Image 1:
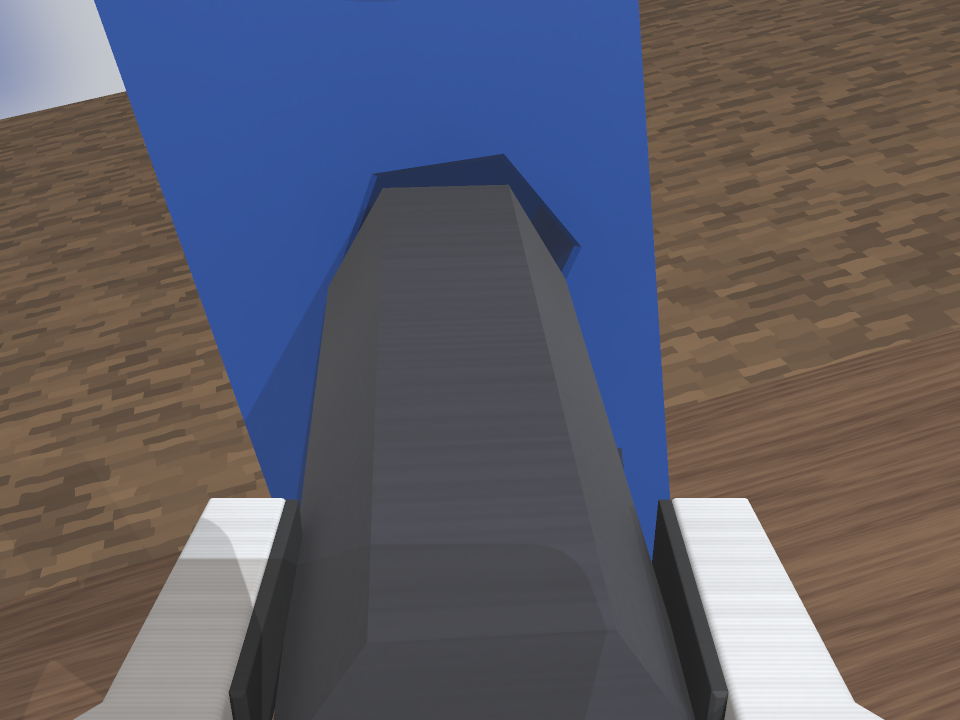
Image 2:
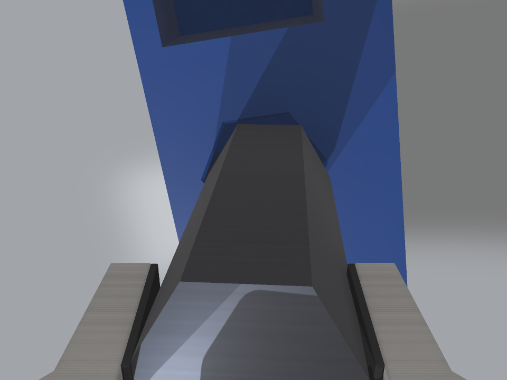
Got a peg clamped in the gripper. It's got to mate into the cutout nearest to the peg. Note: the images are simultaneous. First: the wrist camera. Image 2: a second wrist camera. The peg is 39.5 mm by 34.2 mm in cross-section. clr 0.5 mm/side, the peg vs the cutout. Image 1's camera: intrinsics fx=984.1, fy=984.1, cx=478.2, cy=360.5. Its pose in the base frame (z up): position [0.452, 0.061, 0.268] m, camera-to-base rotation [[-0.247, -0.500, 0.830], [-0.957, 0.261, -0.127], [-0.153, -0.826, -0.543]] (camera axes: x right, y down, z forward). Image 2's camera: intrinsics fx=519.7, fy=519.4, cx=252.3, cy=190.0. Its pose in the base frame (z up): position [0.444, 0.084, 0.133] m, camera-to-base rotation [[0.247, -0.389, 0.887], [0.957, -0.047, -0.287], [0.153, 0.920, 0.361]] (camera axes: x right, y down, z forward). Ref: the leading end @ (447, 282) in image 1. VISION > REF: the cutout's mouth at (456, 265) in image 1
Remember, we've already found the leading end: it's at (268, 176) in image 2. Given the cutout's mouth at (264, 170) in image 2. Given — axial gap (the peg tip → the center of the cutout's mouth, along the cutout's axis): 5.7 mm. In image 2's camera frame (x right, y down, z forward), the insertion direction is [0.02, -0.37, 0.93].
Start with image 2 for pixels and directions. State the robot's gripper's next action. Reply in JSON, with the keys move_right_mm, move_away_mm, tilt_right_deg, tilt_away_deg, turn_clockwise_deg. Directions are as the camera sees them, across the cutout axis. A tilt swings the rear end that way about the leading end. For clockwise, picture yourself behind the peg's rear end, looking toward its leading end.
{"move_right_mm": -1.5, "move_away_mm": 0.2, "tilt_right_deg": 3, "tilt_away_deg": 0, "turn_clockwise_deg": -9}
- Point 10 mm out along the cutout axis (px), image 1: (456, 294)
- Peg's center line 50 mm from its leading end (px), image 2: (260, 250)
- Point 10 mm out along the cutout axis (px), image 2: (264, 181)
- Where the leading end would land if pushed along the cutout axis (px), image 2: (268, 170)
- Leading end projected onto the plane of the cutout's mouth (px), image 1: (448, 266)

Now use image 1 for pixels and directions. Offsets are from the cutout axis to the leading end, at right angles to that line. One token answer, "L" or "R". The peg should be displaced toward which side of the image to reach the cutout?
R

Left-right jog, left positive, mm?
-1.5 mm
